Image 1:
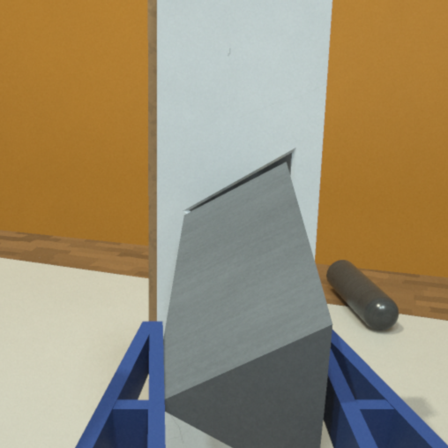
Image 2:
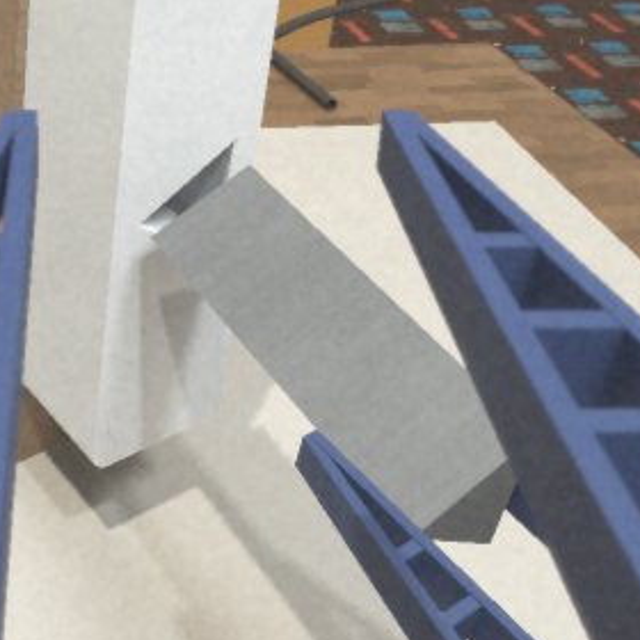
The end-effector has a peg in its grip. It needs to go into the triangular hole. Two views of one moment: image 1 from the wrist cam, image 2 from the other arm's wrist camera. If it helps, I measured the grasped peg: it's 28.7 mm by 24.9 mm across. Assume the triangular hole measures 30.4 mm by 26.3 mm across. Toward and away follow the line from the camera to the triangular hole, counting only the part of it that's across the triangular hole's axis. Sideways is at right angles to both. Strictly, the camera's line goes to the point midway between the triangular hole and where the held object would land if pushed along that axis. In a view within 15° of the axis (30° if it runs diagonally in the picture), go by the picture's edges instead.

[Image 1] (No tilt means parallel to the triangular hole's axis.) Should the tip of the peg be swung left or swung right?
It should be swung left.
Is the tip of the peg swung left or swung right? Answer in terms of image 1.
It's swung right.
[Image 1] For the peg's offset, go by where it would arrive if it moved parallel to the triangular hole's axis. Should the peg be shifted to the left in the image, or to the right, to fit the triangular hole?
It should be shifted to the right.
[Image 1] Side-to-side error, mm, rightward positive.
-2.1 mm
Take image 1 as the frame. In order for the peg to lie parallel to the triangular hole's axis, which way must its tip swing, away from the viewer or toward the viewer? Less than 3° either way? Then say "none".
none
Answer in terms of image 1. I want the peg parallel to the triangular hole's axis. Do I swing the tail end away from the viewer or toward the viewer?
toward
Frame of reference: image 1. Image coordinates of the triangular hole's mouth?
x=255, y=211
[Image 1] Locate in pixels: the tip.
x=249, y=216
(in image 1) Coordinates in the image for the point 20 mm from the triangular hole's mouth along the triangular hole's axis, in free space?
x=266, y=230
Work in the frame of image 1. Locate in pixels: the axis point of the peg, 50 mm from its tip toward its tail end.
x=256, y=302
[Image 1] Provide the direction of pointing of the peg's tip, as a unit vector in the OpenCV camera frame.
[0.09, -0.39, 0.92]
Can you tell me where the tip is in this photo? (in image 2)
x=209, y=221
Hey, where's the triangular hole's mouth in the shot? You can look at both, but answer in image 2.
x=200, y=205
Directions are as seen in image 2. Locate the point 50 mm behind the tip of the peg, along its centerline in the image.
x=348, y=367
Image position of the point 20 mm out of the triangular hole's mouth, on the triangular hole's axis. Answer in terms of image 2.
x=256, y=248
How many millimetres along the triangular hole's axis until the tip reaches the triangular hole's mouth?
6.3 mm
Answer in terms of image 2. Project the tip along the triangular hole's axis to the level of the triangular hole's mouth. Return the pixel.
x=192, y=208
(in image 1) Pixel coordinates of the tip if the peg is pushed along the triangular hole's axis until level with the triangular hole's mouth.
x=246, y=211
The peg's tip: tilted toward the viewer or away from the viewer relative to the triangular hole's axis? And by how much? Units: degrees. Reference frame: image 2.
0°
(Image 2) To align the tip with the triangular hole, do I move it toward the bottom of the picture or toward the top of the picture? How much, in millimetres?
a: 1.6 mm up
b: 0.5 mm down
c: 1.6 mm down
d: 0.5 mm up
a
